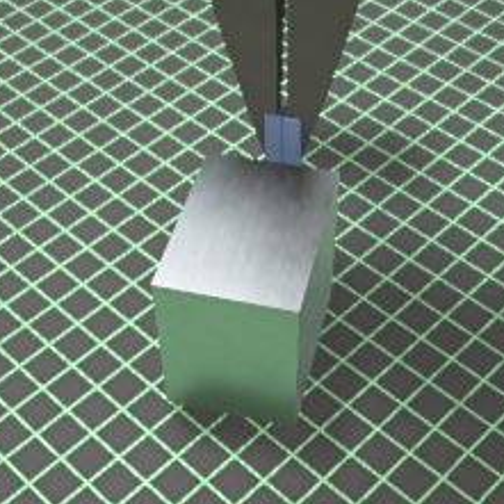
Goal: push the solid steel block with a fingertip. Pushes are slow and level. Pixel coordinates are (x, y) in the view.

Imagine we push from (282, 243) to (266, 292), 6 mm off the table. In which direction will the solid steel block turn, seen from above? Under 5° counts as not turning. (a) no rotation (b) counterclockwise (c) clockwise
a
